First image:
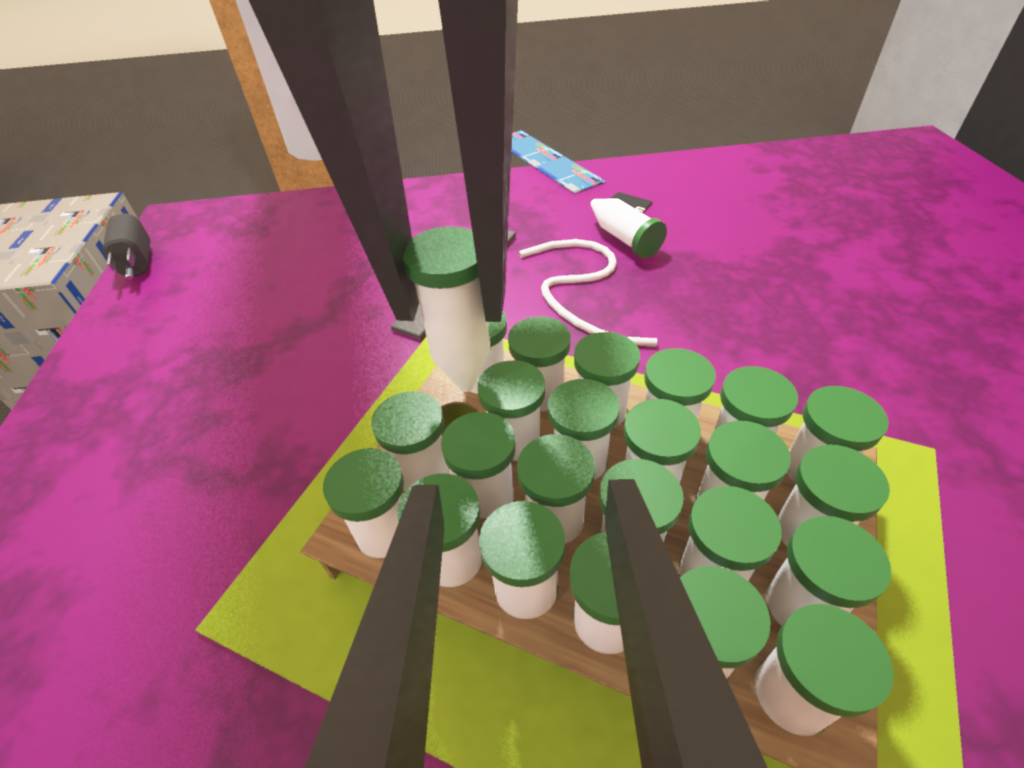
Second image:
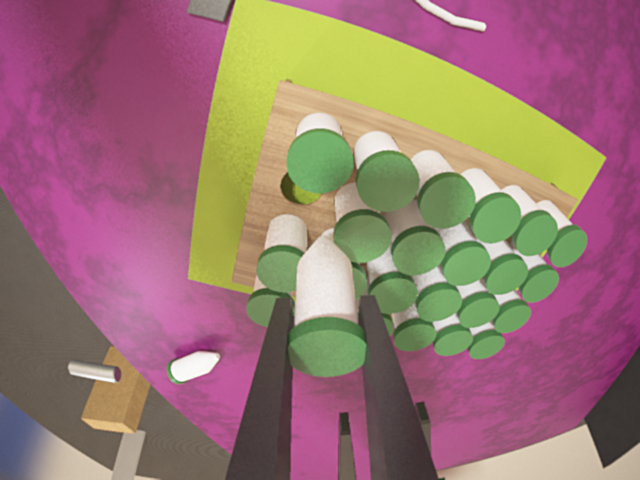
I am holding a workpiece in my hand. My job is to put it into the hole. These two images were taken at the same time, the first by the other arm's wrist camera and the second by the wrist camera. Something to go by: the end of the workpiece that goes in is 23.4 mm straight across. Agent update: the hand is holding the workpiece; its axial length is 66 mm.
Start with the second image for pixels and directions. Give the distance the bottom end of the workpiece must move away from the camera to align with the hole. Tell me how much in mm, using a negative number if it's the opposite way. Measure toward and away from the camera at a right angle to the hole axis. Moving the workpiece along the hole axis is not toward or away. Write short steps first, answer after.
The second image: tip at (323, 240), hole at (302, 187)
The first image: tip at (466, 386), hole at (455, 420)
Let g be the gap along the axis, d the offset away from the second image's camera, and s the offset to the right in the second image
s ≈ 11.5 mm
In the second image it looks 24.7 mm out along the axis: 0.46 g + 0.89 d - 0.06 s = 24.7
In the first image it looks 12.8 mm out along the axis: 0.65 g - 0.71 d - 0.26 s = 12.8
Solving: g = 35.4 mm, d = 10.2 mm
Answer: -10.2
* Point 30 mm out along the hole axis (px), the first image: (446, 376)
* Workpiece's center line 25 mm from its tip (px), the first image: (459, 342)
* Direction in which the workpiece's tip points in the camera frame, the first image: [0.05, 0.68, 0.73]
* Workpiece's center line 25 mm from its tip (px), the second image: (324, 275)
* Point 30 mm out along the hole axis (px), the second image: (300, 215)
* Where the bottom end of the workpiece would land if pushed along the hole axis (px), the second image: (322, 203)
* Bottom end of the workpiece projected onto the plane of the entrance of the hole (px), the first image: (474, 439)
